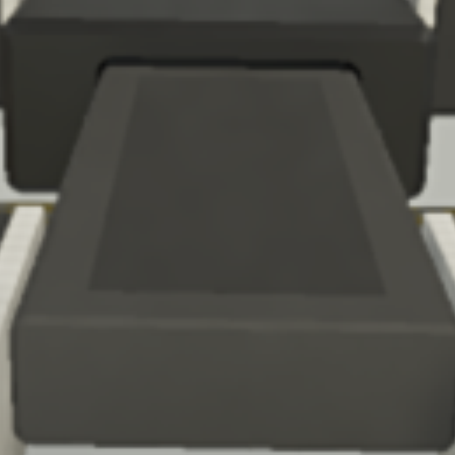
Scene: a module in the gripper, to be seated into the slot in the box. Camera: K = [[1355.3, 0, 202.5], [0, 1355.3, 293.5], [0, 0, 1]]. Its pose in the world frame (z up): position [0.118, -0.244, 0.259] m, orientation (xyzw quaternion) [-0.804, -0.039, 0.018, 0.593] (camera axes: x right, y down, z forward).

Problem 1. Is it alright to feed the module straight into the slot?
Yes. It's lined up and straight, so push it straight in.

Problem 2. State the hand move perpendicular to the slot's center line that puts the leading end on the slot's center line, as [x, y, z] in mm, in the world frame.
[0.0, 0.0, -0.1]

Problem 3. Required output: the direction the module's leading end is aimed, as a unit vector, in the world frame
[-0.07, 0.99, 0.08]

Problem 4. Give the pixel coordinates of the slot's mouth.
(227, 104)

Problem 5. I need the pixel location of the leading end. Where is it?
(228, 107)

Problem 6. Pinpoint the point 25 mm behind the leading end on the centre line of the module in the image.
(229, 168)

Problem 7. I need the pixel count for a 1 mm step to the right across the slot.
8.5

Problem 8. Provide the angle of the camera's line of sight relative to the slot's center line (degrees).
14

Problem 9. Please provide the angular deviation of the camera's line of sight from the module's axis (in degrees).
14

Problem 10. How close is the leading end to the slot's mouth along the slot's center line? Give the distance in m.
Hard to tell from nearly end-on: probably 0.000 to 0.010 m. A side view would help.

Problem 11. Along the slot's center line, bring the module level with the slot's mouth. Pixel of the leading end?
(227, 103)

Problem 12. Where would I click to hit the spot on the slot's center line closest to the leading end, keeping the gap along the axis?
(228, 109)

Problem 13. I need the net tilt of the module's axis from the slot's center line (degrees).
0
